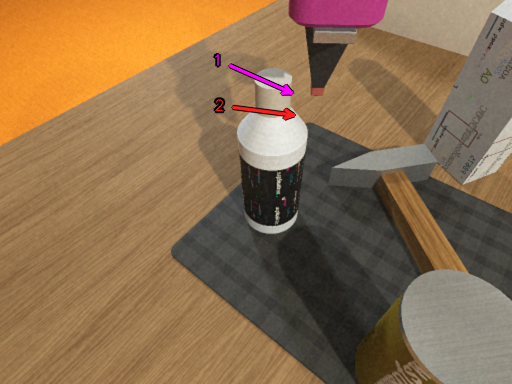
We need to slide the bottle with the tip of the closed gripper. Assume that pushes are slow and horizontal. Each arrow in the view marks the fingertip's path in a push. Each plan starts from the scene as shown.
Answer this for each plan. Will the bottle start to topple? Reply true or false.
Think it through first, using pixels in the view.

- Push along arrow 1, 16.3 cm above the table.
Center of mass: (271, 169)
Path: (230, 65) to (291, 92)
The push is 16.3 cm up, and the edge of the base is 3.0 cm past the center of mass.
Tipping takes table friction over about 0.2, and most tables have more.
Answer: true

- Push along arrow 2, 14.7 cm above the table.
Center of mass: (271, 169)
Path: (233, 107) to (293, 115)
The push is 14.7 cm up, and the edge of the base is 3.0 cm past the center of mass.
Tipping takes table friction over about 0.2, and most tables have more.
Answer: true
